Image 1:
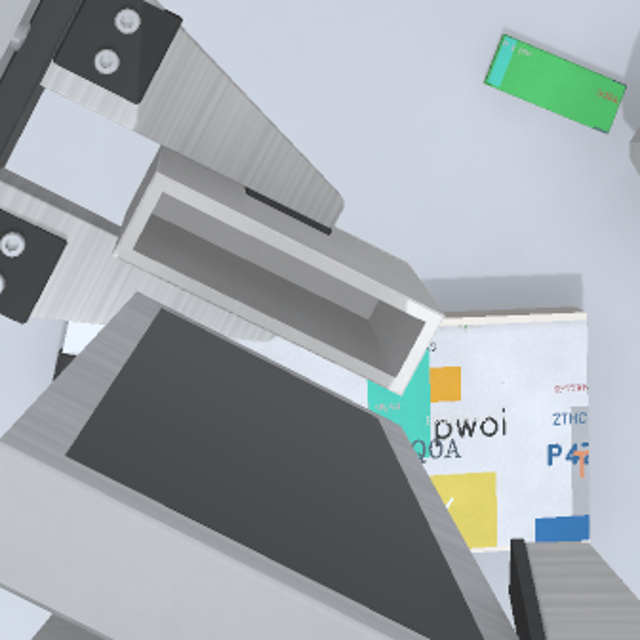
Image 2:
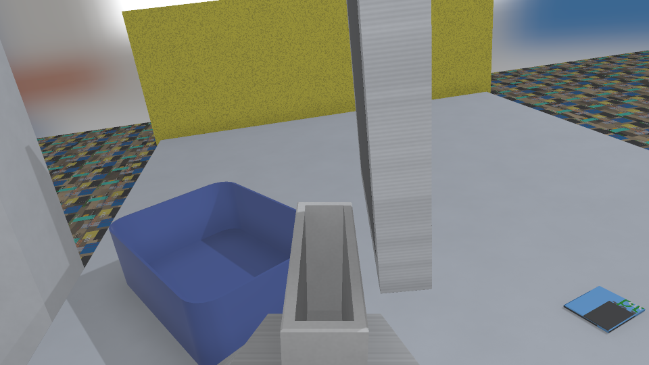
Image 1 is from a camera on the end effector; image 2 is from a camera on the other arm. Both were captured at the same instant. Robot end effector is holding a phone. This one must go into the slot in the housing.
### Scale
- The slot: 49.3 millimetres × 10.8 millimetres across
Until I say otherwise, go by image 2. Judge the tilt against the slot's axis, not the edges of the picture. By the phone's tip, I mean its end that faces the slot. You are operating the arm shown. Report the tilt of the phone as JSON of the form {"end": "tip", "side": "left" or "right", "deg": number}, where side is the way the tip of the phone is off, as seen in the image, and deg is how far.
{"end": "tip", "side": "right", "deg": 6}
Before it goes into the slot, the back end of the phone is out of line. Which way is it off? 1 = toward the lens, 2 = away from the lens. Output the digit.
1
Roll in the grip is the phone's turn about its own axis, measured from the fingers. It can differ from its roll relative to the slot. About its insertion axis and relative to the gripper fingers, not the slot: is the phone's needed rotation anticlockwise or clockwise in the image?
anticlockwise
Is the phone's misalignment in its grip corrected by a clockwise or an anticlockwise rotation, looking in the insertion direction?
Anticlockwise
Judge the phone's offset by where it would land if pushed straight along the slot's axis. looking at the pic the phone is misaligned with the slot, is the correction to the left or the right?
to the left
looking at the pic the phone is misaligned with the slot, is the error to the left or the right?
to the right
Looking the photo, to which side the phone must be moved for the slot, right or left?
Left
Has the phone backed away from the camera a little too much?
Yes
